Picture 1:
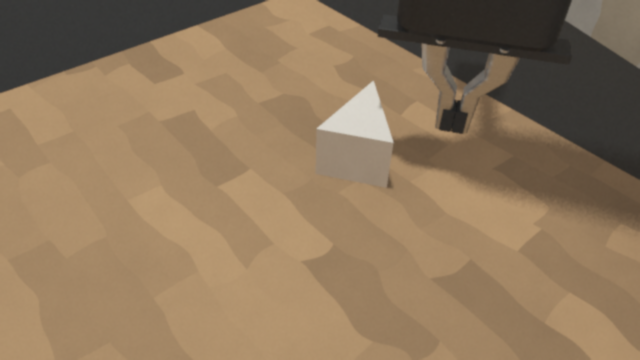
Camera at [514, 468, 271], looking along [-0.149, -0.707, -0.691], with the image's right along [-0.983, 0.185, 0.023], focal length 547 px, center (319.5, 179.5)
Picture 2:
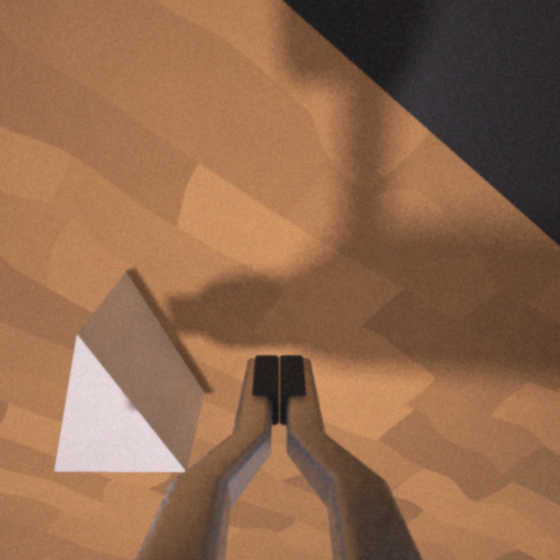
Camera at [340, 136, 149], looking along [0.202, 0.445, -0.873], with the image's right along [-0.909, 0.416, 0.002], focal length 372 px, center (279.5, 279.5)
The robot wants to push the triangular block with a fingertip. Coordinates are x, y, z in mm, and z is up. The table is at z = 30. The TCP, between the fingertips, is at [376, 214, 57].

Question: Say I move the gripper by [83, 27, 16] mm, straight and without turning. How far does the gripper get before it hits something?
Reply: About 37 mm
